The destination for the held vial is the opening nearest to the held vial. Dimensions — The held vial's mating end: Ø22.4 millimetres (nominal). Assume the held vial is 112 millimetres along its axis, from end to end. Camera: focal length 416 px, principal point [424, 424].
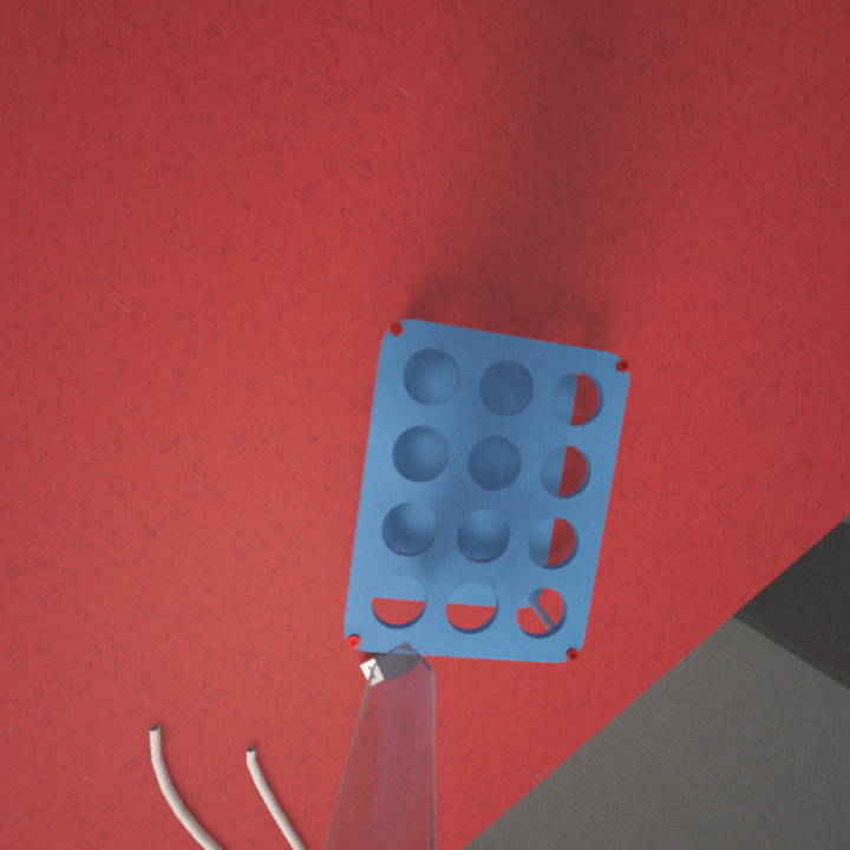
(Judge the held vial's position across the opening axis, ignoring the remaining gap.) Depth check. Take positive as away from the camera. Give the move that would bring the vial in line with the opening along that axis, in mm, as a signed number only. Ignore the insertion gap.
-4

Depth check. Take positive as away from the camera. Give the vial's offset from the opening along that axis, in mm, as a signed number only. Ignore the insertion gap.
+4

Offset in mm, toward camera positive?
-4 mm

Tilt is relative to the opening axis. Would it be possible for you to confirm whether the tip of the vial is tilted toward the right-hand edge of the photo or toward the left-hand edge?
It is tilted toward the right-hand edge.

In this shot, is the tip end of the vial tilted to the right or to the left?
It's tilted to the right.

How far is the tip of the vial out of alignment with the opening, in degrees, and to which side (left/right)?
8 degrees, right

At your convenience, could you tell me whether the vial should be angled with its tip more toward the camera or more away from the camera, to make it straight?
Toward

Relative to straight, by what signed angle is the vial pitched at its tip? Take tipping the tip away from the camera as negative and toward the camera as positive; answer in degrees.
-5°

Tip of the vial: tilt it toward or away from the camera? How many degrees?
Toward, 5°
